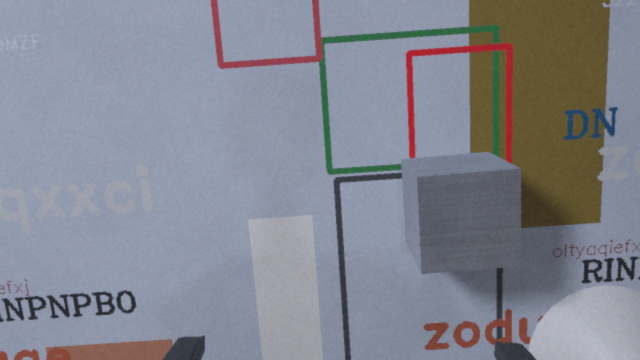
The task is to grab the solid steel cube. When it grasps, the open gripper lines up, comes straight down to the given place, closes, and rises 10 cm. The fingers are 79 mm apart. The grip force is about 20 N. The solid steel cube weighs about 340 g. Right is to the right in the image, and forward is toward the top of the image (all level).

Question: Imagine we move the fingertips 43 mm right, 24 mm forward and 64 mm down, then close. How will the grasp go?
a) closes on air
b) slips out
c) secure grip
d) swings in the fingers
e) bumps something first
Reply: c
